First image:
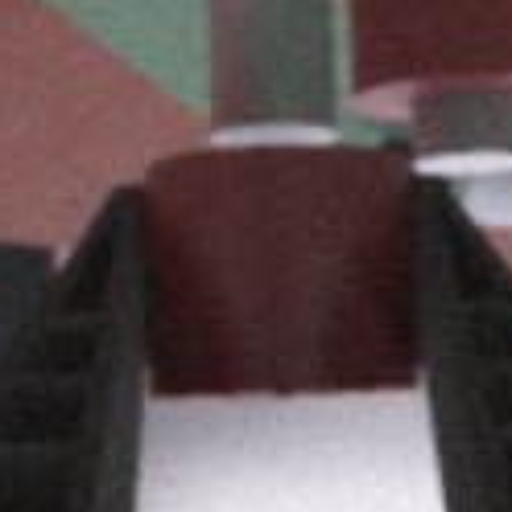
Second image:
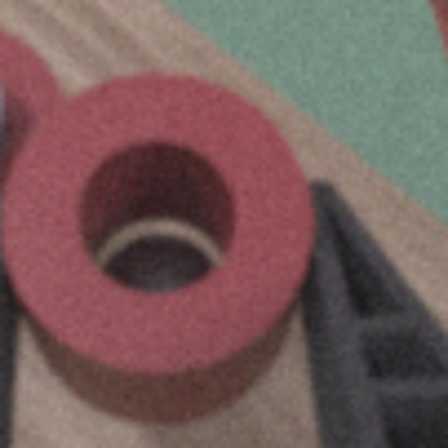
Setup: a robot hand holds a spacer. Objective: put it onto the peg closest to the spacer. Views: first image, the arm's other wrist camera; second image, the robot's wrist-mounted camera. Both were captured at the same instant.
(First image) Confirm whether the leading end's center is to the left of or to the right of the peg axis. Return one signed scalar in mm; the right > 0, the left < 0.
0
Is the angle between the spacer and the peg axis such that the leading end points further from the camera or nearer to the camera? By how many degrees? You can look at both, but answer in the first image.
0°
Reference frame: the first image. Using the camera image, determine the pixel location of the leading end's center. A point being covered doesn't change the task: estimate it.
[276, 165]
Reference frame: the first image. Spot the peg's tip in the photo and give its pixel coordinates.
[274, 137]
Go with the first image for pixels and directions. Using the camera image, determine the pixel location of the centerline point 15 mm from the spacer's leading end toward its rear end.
[282, 337]
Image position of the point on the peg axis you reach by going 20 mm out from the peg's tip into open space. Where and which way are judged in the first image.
[282, 366]
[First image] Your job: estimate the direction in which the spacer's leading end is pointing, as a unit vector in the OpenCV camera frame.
[-0.03, -0.96, 0.29]
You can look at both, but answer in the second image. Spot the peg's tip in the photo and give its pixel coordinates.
[160, 295]
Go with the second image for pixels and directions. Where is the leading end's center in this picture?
[159, 288]
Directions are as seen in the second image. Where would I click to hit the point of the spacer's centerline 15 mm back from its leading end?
[157, 235]
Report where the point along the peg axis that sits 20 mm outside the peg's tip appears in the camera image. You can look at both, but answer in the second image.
[158, 226]
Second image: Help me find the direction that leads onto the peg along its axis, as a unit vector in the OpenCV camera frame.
[0.03, 0.45, 0.89]
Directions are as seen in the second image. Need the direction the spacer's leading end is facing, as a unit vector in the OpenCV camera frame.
[0.03, 0.45, 0.89]
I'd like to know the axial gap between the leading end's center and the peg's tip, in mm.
3 mm
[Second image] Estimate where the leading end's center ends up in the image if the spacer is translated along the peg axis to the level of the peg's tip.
[159, 296]
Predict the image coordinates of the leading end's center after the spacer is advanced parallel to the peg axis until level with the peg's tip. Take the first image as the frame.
[275, 137]
